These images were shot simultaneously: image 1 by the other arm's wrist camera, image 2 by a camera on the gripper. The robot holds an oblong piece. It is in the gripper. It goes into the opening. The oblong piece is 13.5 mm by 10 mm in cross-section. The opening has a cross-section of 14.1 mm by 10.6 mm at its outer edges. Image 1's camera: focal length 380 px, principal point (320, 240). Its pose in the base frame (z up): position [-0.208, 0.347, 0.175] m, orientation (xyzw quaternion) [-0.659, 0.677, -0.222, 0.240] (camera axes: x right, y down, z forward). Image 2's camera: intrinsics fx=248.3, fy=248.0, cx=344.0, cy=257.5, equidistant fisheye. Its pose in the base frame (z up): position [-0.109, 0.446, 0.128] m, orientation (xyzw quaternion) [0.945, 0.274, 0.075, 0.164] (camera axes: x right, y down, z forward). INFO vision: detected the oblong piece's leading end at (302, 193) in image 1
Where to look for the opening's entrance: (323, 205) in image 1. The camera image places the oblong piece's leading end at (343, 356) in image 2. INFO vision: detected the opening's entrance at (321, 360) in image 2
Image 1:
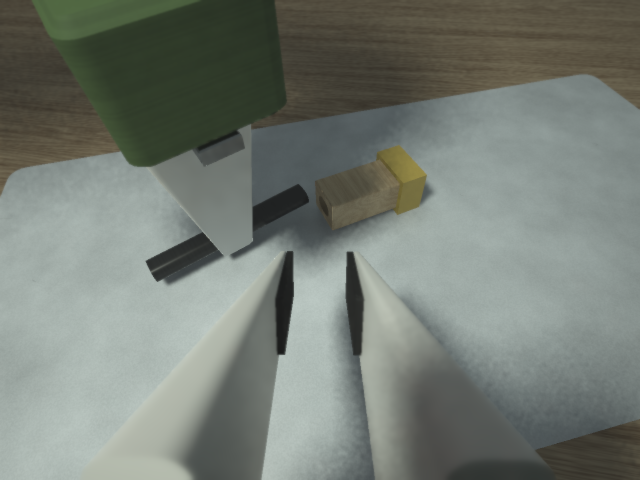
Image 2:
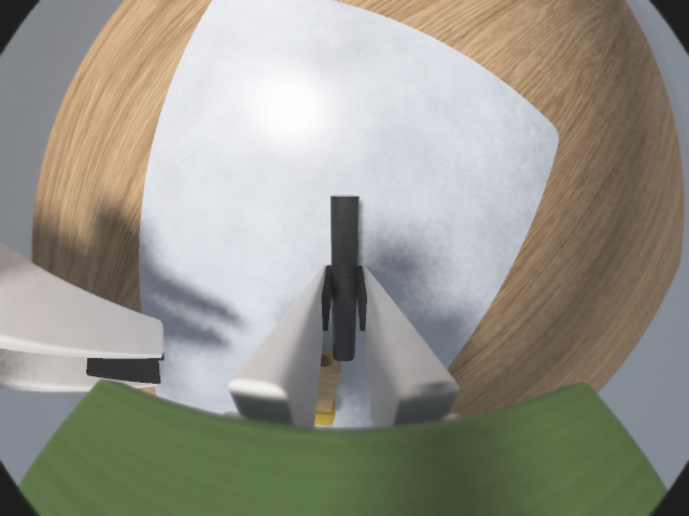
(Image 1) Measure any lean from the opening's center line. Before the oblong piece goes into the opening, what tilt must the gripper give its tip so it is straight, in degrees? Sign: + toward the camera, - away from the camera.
+5°
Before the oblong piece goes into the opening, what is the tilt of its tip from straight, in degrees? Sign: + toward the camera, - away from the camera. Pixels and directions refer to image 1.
-5°
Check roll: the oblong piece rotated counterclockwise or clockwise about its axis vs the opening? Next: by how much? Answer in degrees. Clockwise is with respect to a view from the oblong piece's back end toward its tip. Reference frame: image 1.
Clockwise, 3 degrees
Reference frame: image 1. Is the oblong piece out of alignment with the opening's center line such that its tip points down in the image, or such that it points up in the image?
Up
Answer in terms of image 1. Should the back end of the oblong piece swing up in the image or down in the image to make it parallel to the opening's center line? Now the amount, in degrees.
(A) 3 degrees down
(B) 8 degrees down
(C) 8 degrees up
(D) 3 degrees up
C
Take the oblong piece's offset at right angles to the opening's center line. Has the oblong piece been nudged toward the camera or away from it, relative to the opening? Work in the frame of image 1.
Away from it
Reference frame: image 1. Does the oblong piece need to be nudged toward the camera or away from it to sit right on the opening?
Toward it
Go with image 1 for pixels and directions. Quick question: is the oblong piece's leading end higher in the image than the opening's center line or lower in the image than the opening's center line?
Higher
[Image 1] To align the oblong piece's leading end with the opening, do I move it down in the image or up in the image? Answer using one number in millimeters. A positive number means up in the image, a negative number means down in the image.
-10.8
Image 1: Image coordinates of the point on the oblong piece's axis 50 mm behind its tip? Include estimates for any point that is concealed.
(226, 232)
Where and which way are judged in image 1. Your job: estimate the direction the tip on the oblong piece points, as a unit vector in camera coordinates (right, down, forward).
[0.83, -0.47, 0.29]
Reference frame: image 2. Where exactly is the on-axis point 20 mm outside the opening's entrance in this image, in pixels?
(325, 336)
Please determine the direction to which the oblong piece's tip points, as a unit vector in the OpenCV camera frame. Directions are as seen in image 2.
[-0.01, 0.95, 0.32]
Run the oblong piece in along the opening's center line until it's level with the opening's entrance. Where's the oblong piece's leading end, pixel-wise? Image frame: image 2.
(341, 364)
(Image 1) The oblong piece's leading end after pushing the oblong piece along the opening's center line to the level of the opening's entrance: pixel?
(314, 189)
